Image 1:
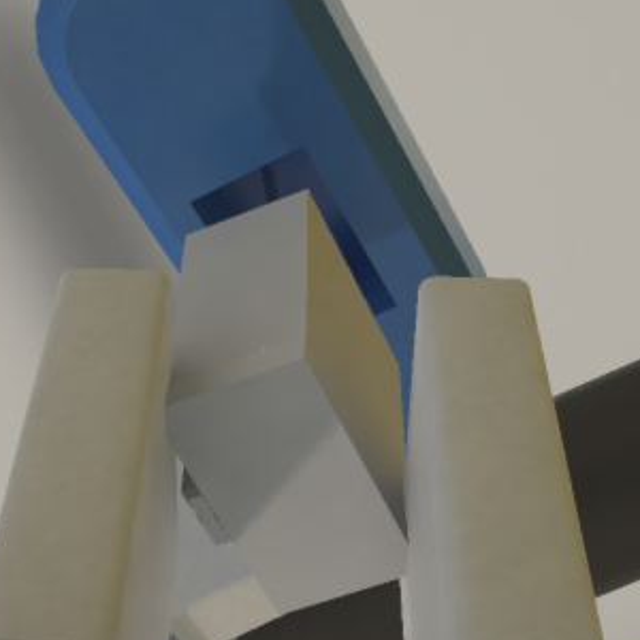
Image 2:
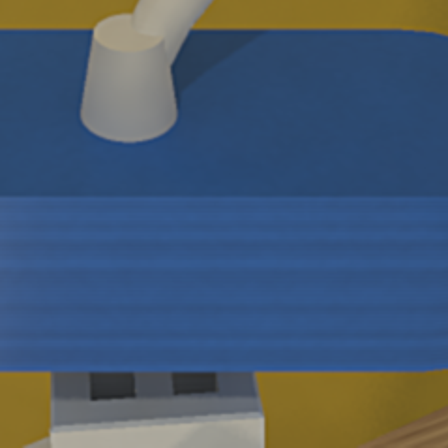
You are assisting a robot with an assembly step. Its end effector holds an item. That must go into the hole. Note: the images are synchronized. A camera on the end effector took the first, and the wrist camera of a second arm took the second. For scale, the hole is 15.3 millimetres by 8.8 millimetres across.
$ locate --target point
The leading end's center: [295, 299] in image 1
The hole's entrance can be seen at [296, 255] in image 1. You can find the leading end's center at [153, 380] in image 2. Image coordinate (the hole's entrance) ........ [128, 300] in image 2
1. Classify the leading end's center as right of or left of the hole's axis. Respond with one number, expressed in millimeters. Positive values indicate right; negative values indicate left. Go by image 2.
+1.8
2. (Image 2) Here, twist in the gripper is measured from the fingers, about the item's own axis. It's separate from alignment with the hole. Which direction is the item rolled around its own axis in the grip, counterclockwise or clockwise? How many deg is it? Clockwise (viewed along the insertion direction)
counterclockwise, 25.4 degrees
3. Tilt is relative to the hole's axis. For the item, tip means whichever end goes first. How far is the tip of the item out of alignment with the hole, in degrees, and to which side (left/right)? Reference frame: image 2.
3.1 degrees, left
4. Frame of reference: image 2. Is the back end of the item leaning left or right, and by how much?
Right, 3.1°
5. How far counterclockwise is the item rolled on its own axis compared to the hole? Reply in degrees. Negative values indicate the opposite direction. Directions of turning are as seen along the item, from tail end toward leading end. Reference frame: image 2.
-2.5
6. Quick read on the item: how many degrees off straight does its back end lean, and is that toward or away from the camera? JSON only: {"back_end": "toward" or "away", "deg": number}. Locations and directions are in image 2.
{"back_end": "toward", "deg": 5.9}
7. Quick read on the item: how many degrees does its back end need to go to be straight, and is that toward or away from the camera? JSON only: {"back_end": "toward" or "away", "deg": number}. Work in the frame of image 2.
{"back_end": "away", "deg": 5.9}
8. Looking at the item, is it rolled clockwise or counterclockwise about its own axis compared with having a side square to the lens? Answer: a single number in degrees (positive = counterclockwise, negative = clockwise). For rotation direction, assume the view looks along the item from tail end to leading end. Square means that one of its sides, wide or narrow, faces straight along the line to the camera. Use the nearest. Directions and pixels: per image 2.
-1.2
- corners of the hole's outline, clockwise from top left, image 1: [189, 202], [303, 145], [397, 305], [289, 356]
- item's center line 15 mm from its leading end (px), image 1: [291, 448]
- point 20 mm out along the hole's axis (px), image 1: [331, 437]
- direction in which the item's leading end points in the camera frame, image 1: [0.03, -0.54, 0.84]
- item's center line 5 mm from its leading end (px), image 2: [156, 434]
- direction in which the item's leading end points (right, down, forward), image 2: [-0.05, -0.91, -0.42]
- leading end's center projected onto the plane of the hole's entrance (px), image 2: [154, 301]
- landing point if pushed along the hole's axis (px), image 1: [283, 237]
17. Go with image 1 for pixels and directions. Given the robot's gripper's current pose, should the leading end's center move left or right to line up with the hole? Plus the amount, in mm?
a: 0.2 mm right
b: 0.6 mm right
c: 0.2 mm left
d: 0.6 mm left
b
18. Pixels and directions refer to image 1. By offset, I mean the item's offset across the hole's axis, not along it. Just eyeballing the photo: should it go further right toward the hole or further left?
It should go further right.
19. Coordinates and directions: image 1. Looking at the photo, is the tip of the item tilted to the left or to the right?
To the right.
